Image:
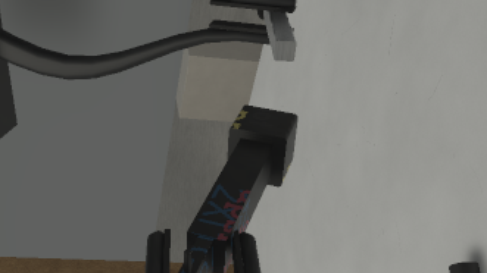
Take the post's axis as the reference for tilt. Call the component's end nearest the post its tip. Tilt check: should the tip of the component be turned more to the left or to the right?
left
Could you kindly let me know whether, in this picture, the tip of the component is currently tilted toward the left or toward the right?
The tip is tilted toward the right.
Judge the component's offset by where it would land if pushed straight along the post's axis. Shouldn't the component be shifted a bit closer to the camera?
Yes
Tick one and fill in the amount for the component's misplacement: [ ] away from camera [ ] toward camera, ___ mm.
Away from camera, 17 mm
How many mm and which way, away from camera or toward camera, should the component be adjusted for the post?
17 mm toward the camera.
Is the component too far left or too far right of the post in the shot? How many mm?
Left, 10 mm
